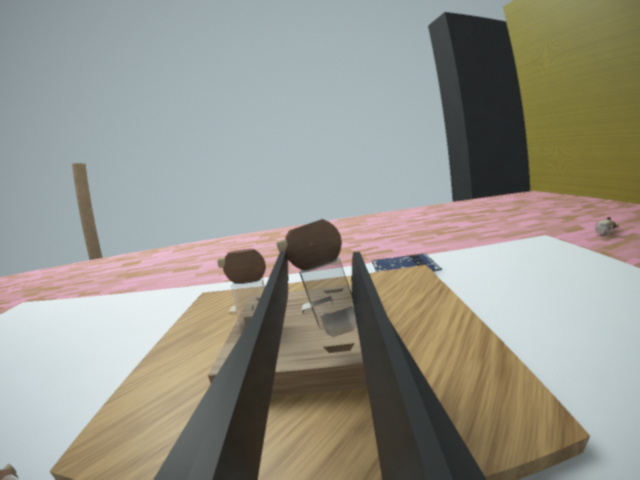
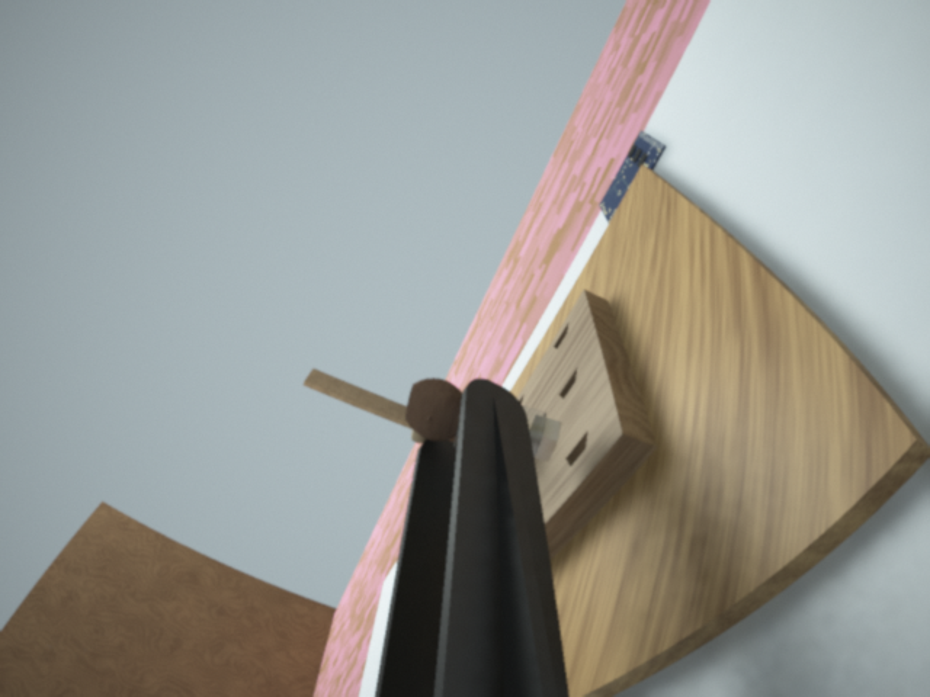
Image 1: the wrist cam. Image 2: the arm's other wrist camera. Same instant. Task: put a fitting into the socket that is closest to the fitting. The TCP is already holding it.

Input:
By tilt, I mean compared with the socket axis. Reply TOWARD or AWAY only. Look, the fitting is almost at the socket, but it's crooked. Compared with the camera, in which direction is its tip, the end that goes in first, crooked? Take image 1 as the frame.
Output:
TOWARD
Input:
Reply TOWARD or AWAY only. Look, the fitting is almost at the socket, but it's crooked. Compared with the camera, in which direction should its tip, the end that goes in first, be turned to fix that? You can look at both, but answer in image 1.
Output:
AWAY
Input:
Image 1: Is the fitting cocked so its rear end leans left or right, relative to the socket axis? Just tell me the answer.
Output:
left
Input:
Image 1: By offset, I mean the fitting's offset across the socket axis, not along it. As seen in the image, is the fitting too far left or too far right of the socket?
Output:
Too far right
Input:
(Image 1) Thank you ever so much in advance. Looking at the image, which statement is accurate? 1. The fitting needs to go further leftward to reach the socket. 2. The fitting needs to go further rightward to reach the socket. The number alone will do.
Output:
1
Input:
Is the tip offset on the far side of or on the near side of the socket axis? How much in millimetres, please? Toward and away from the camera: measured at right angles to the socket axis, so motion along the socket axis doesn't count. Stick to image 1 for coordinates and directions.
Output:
4.3 mm to the near side
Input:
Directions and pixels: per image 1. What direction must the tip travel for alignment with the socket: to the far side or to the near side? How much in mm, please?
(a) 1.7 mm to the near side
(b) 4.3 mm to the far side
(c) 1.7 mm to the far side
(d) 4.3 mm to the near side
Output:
b
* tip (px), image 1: [342, 331]
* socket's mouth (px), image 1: [339, 348]
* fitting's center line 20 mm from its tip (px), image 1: [327, 287]
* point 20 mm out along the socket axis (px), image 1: [334, 307]
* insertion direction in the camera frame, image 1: [0.13, 0.97, 0.20]
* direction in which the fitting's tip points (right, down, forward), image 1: [0.32, 0.94, 0.07]
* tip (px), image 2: [554, 445]
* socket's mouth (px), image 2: [577, 451]
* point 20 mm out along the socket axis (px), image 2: [522, 430]
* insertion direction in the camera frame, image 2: [0.92, 0.38, 0.14]
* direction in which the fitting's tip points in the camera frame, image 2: [0.96, 0.28, -0.07]
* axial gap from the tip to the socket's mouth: 10.3 mm
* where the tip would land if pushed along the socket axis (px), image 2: [582, 455]
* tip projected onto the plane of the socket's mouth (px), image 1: [345, 352]
